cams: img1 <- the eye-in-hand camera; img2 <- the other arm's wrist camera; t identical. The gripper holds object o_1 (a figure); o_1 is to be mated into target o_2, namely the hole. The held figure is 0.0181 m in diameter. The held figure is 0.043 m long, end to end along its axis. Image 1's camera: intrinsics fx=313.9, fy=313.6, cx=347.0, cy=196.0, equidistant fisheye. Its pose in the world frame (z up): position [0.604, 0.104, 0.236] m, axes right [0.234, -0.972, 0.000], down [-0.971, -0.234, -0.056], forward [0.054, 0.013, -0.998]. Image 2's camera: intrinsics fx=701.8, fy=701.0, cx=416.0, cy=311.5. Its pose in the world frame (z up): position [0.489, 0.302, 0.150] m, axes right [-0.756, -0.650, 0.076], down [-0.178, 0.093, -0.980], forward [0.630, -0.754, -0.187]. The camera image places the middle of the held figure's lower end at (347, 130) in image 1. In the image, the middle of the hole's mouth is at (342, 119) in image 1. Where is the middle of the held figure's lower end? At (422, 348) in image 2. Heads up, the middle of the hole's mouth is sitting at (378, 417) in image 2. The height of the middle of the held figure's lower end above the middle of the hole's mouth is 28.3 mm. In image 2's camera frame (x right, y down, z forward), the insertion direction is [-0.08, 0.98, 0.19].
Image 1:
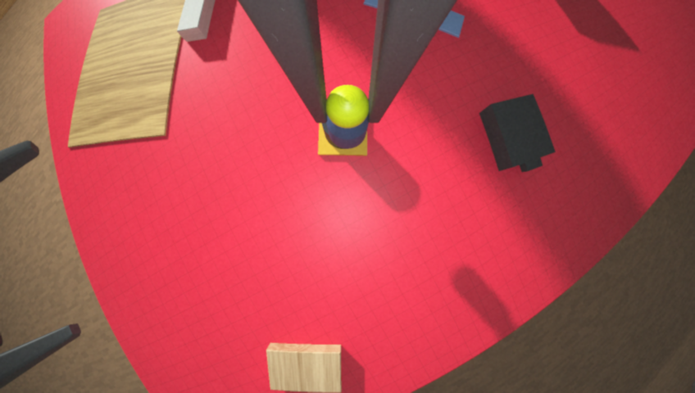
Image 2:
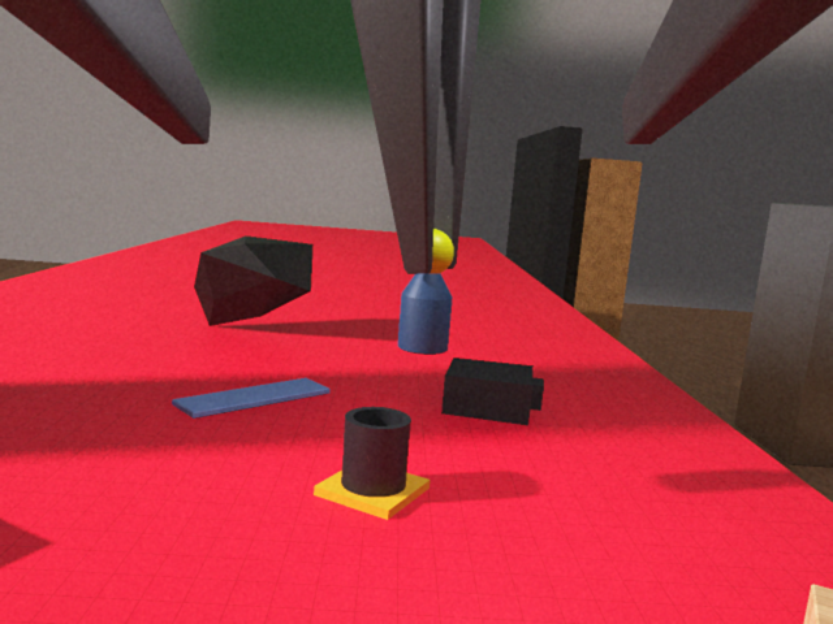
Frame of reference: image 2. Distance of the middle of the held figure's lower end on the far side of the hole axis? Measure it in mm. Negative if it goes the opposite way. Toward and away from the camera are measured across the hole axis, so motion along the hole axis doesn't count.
-4.1
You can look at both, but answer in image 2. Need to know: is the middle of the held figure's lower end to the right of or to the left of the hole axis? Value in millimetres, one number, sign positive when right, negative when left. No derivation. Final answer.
14.3
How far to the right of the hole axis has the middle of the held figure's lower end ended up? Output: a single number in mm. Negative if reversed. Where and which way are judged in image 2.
14.3
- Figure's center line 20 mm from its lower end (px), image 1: (347, 118)
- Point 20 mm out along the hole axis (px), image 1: (341, 107)
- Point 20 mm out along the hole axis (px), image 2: (381, 365)
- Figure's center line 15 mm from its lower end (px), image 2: (426, 307)
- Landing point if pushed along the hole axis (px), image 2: (416, 423)
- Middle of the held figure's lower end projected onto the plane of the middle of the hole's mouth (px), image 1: (347, 143)
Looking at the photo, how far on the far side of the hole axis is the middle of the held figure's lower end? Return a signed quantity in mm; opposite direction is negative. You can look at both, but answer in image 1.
-14.7
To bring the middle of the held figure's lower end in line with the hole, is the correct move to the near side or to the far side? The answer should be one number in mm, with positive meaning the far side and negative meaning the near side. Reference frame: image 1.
14.7
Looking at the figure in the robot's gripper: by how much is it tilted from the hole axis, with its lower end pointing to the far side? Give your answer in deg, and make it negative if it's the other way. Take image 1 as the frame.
0.0
